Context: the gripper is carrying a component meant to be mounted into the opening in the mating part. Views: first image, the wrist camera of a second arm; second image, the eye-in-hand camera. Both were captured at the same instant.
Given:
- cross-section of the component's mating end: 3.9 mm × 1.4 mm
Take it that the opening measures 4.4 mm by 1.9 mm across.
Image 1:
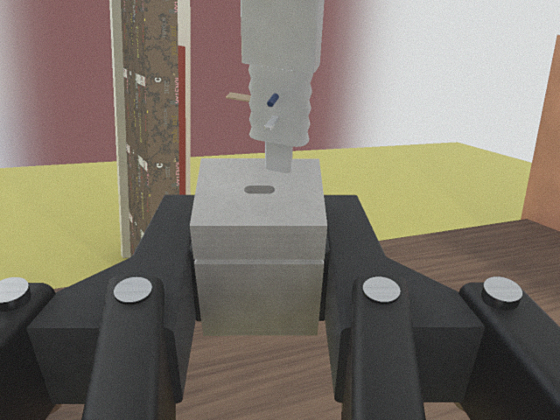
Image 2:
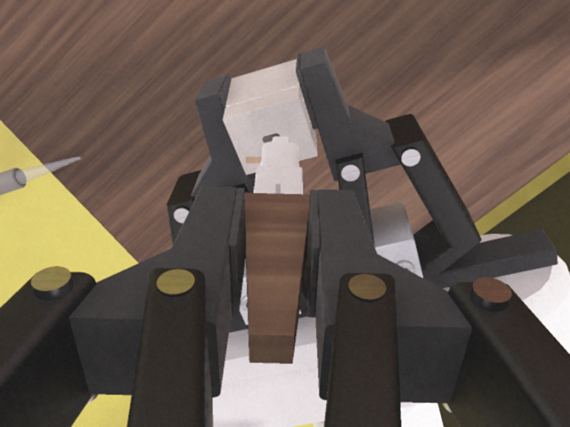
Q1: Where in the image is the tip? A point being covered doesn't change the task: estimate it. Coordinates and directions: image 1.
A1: (278, 169)
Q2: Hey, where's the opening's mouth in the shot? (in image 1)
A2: (259, 189)
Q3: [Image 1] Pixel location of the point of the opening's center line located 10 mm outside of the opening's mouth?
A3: (258, 128)
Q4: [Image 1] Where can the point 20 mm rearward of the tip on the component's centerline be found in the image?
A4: (281, 26)
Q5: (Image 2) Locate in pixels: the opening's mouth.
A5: (271, 138)
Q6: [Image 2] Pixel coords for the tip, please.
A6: (280, 139)
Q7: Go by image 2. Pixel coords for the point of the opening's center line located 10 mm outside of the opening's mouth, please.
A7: (269, 160)
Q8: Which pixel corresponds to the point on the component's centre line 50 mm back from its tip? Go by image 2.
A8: (274, 288)
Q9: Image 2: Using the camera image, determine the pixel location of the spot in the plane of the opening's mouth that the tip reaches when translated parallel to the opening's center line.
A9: (281, 132)
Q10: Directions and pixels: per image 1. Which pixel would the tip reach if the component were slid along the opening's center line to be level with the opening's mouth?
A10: (278, 186)
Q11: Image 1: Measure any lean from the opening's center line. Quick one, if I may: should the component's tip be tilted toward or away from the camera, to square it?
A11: Away
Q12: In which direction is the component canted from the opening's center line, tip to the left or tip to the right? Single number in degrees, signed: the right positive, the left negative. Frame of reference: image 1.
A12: 0
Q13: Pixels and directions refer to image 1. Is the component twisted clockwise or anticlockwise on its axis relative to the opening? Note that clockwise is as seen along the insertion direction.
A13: Clockwise
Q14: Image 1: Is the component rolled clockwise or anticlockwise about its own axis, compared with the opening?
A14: Clockwise
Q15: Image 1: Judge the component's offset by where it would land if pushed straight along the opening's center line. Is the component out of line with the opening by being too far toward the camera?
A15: No
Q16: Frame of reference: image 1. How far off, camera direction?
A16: 0.7 mm too far from the camera.
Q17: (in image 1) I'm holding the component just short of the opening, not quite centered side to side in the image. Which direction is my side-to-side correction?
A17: Leftward.
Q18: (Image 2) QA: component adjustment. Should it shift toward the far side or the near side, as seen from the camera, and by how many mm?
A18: Far side, 1.6 mm
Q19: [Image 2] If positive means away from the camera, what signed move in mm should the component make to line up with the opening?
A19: +1.6 mm
